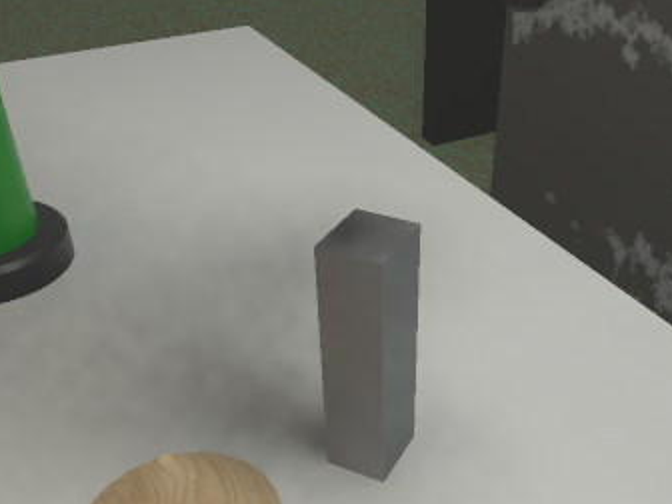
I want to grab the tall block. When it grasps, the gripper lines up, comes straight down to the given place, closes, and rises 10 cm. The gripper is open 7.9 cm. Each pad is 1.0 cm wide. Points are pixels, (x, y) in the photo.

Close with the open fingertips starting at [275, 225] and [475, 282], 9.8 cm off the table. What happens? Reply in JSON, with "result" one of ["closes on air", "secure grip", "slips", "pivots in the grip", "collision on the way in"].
{"result": "secure grip"}
